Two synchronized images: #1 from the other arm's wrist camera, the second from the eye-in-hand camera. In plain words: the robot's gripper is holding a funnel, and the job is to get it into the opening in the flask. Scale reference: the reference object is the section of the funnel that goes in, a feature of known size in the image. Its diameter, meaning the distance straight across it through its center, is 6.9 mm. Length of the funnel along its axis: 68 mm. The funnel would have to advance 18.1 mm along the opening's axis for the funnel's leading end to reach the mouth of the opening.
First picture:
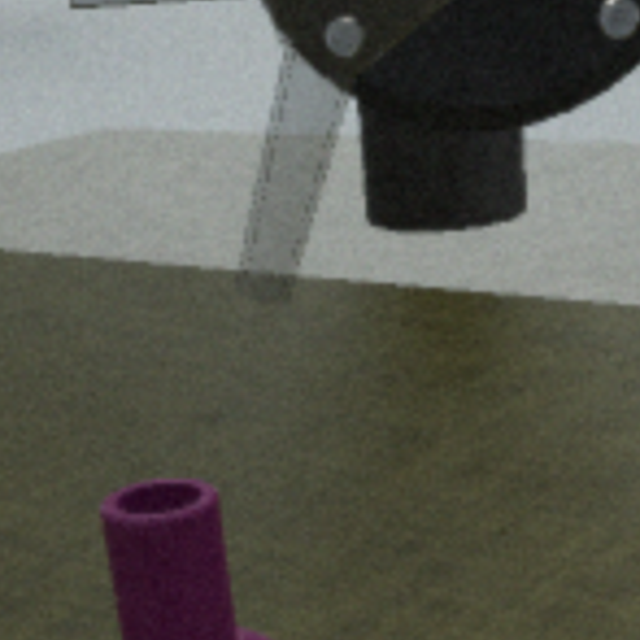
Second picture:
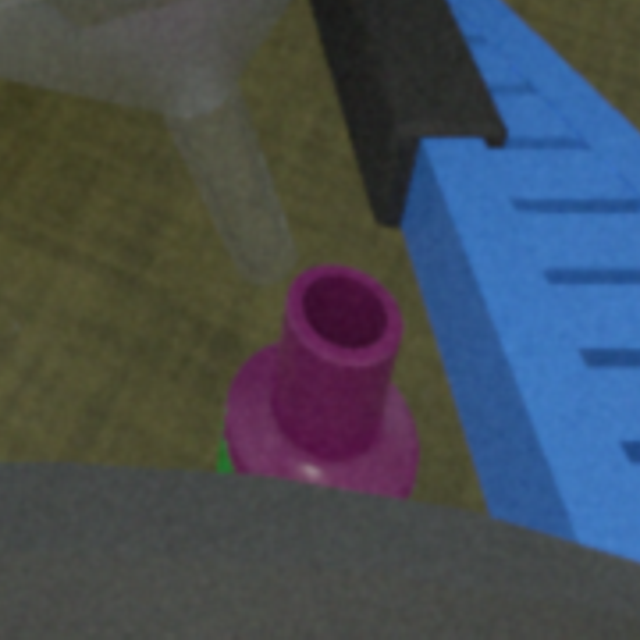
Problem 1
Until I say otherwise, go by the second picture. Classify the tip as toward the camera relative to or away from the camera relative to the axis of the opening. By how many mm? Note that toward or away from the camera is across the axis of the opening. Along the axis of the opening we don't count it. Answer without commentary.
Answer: 11 mm toward
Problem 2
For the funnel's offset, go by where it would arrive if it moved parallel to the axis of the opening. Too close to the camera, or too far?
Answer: Too close.
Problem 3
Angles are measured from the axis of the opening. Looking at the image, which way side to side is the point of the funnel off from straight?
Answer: Right
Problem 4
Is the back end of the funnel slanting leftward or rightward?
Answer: It slants leftward.
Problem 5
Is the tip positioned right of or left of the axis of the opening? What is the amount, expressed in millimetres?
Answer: 8 mm left
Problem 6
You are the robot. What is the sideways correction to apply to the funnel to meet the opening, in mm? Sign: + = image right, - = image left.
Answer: +8 mm
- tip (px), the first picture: (261, 294)
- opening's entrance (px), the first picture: (158, 498)
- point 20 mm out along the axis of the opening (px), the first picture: (128, 301)
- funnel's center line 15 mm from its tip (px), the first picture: (299, 144)
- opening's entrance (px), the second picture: (344, 310)
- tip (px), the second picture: (266, 258)
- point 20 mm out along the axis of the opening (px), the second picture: (371, 175)
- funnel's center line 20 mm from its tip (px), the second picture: (202, 105)
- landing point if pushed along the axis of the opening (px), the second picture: (248, 381)
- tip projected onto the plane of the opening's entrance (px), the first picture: (281, 466)
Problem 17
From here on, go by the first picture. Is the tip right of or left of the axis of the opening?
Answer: right
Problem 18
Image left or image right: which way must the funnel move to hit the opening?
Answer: Image left
